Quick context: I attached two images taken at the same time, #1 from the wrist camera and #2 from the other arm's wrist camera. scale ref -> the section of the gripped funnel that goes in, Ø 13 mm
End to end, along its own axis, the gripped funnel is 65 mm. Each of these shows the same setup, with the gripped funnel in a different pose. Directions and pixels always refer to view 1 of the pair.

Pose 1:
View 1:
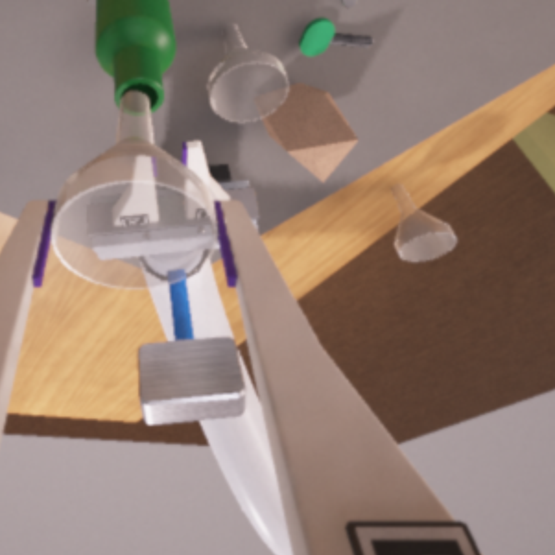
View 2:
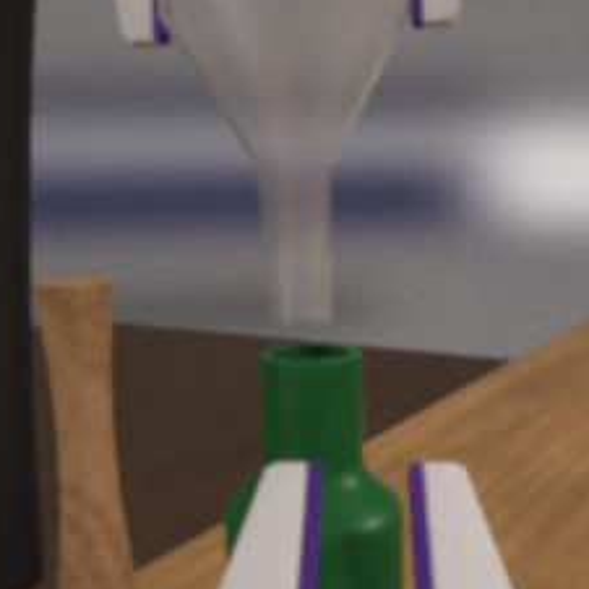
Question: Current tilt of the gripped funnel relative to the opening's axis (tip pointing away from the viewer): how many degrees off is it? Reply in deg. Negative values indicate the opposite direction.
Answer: 6.8
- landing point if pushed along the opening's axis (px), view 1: (134, 94)

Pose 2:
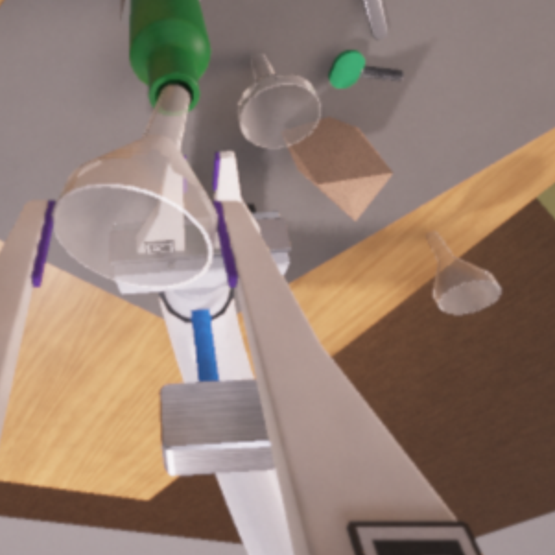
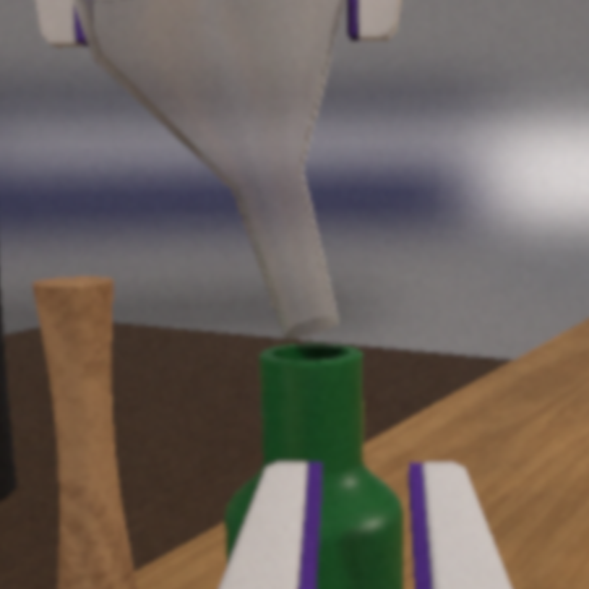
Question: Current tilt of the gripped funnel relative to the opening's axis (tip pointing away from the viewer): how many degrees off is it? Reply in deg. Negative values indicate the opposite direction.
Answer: -2.7
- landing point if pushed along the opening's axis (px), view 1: (174, 91)

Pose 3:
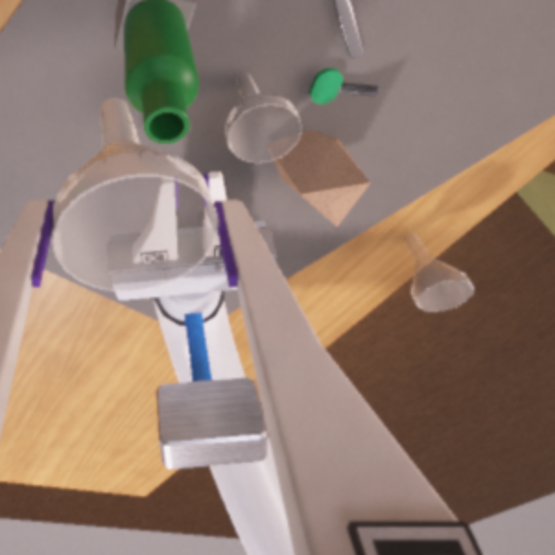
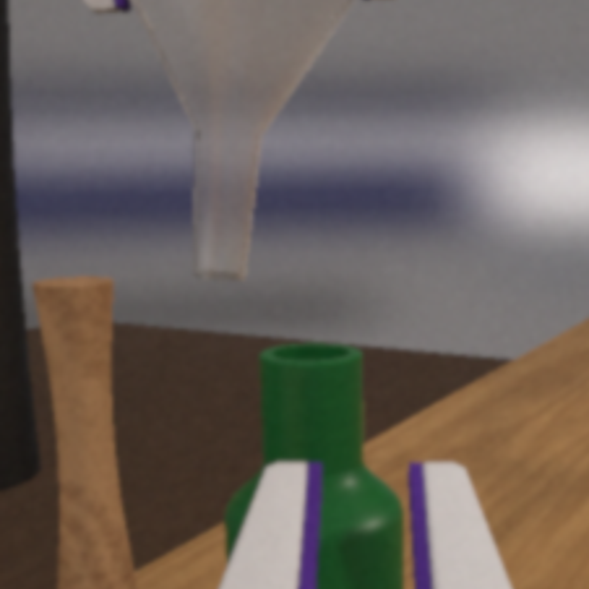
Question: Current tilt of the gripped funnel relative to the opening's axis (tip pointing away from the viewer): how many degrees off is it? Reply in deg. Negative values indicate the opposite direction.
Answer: 2.2
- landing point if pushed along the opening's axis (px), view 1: (114, 92)

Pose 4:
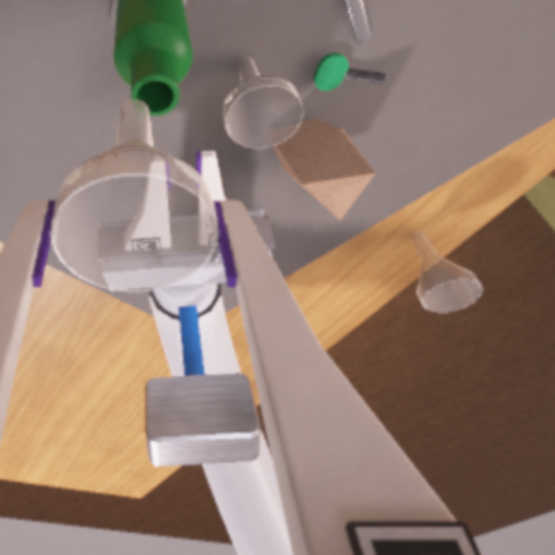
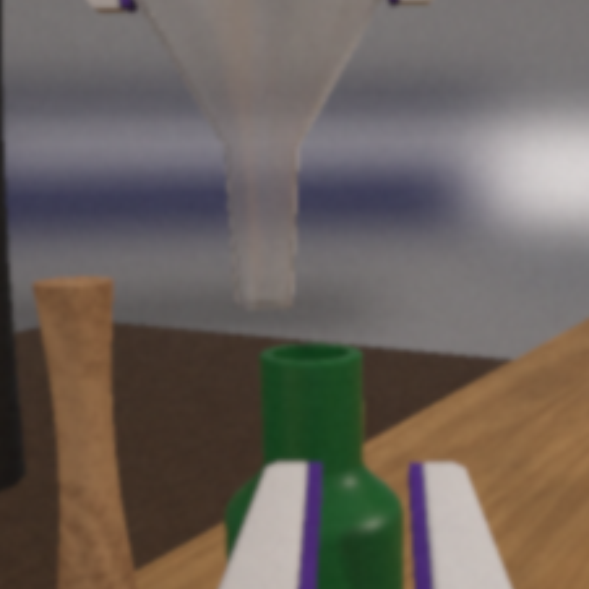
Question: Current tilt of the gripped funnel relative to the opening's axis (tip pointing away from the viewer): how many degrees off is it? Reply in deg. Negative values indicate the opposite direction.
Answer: 3.2
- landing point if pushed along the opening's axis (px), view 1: (134, 98)
